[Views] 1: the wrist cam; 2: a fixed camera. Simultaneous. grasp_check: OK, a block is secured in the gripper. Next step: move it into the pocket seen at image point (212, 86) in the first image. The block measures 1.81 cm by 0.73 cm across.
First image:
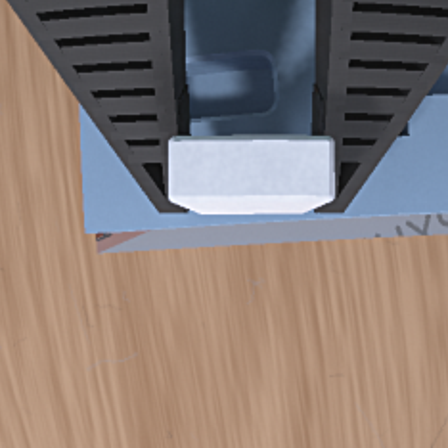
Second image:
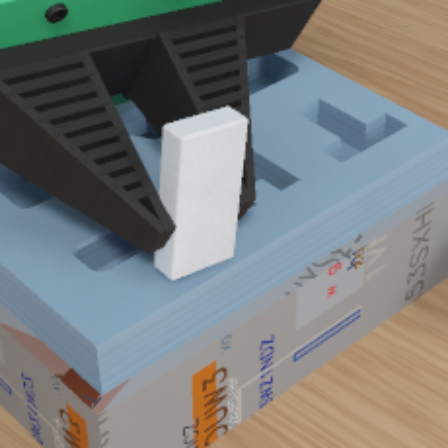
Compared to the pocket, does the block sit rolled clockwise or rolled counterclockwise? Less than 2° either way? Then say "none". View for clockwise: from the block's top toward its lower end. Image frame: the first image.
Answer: clockwise
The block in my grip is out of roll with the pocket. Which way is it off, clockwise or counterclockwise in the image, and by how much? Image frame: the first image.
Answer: Clockwise, by 3.1°.
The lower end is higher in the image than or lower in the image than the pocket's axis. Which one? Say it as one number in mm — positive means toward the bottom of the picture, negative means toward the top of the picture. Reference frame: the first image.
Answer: +19.2
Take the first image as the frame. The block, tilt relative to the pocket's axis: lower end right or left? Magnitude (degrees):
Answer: 7.5° left
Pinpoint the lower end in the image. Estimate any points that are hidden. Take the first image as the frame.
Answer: (251, 192)
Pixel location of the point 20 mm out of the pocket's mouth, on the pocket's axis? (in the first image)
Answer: (186, 55)
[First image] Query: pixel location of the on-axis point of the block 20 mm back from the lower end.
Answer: (251, 181)
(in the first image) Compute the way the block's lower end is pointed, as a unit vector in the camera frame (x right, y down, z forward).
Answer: [0.02, -0.06, 1.00]
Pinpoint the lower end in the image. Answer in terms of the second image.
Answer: (194, 262)
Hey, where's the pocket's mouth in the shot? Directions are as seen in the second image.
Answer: (122, 241)
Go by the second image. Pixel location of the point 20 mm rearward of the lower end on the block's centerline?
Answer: (200, 188)
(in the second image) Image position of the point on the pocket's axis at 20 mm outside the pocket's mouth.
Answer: (116, 173)
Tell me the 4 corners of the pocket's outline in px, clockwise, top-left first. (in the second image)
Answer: (72, 250), (143, 212), (171, 232), (99, 272)
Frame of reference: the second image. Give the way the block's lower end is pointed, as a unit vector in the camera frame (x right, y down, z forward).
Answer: [-0.10, 0.84, 0.54]
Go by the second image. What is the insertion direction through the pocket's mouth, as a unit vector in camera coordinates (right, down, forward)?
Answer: [-0.01, 0.79, 0.62]
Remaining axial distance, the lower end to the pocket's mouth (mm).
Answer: 2.2 mm
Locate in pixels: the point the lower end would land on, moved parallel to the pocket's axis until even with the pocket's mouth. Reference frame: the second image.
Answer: (194, 269)
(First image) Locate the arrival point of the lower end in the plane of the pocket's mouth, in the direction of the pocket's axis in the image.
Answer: (253, 193)
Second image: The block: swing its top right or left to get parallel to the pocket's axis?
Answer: left
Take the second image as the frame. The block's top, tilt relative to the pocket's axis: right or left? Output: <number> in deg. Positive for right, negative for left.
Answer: +5.9
